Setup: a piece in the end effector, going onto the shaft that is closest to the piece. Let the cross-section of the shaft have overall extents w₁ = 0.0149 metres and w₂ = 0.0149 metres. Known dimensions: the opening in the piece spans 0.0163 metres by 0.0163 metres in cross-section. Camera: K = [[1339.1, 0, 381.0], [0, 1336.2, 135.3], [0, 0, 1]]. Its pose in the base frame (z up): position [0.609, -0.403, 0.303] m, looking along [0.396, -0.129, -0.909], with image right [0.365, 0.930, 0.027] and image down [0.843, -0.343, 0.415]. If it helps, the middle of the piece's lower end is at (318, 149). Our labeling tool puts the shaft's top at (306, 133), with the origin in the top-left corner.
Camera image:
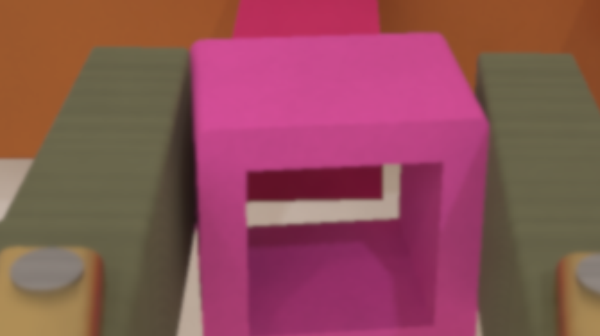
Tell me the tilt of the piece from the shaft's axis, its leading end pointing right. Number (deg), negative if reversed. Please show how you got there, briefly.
Leading end at (318, 149)
10 mm back along its center line: (330, 199)
If it were straight, that would be at (316, 196)
The difference has a component of 14.4 px right
At about 11.07 px/mm, that's 14.4 / 11.07 = 1.3 mm
Its tail end leans asin(1.3 / 10) = 7° that way, so its leading end points left
Answer: -7
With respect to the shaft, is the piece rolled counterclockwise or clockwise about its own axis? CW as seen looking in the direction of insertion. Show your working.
Across its leading end, its midline runs from (193, 155) to (439, 144)
Matched to the shaft, that would run from (193, 159) to (439, 140)
So it's rolled about 2° clockwise
Answer: clockwise
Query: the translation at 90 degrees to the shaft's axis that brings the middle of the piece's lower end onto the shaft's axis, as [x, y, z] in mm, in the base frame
[-1.1, -0.8, 0.0]
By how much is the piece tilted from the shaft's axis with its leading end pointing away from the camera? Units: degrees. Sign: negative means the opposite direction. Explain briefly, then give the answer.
Leading end at (318, 149)
10 mm back along its center line: (330, 199)
If it were straight, that would be at (316, 196)
The difference has a component of 2.6 px away from the camera
At about 9.83 px/mm, that's 2.6 / 9.83 = 0.3 mm
Its tail end leans asin(0.3 / 10) = 2° that way, so its leading end points towards the camera
Answer: -2
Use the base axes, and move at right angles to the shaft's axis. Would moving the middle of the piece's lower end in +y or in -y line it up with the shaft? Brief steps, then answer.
Move right ≈ -1.2 mm, along [0.42, 0.91, 0.00]
Move away from the camera ≈ -0.7 mm, along [0.91, -0.42, 0.00]
y: -1.2 × 0.91 + -0.7 × -0.42 = -0.8 mm
Answer: -y
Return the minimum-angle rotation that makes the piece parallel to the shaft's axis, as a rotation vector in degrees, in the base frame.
[6, -5, 0]
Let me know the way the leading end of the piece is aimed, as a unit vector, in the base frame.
[-0.08, -0.11, -0.99]
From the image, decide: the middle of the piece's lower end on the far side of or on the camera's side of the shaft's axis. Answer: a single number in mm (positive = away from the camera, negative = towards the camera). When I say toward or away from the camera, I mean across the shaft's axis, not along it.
0.7
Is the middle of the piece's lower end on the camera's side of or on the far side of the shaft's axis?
far side
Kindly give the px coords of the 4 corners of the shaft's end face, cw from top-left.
(226, 64), (382, 61), (383, 199), (234, 202)
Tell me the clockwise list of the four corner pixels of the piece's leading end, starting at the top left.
(189, 39), (445, 31), (433, 248), (197, 261)
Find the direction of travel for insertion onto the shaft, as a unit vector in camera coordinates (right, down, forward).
[-0.03, -0.42, 0.91]
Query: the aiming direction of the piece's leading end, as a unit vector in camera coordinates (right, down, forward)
[-0.16, -0.44, 0.88]
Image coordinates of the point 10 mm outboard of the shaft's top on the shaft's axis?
(304, 179)
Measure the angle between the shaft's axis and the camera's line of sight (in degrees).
24°
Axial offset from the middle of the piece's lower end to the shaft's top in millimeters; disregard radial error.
2.0 mm
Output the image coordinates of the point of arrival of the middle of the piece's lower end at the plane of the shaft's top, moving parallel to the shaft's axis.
(318, 141)
